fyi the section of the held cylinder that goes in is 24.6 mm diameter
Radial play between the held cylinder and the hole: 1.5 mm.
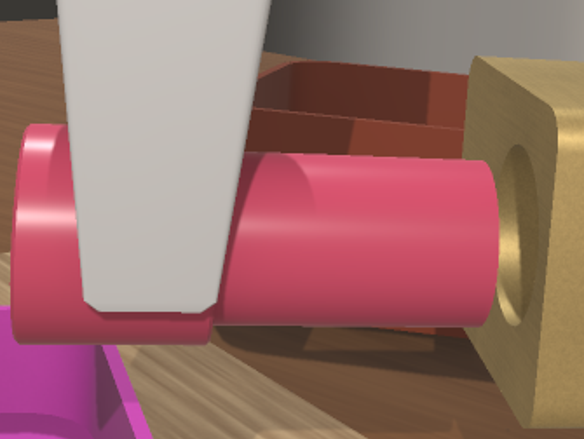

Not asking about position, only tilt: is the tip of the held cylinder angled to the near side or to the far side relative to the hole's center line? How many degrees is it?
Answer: far side, 1°

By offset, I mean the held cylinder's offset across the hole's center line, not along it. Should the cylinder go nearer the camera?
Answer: No

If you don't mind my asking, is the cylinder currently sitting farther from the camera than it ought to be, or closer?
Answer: closer

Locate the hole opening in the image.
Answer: x=514, y=234

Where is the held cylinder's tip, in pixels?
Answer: x=478, y=243

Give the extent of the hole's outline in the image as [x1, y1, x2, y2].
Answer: [493, 144, 538, 325]

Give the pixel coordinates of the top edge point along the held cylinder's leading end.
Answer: x=480, y=160

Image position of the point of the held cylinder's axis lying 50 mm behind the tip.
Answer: x=130, y=235

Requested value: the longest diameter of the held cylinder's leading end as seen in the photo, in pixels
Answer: 166 px

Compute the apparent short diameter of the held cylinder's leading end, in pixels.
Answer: 39 px

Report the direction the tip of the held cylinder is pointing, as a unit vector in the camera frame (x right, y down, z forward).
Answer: [0.97, 0.05, 0.23]

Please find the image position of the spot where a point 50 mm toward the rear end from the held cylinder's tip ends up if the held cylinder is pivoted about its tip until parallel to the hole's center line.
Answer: x=130, y=235

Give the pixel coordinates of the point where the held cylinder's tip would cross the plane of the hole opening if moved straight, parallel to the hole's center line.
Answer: x=522, y=244
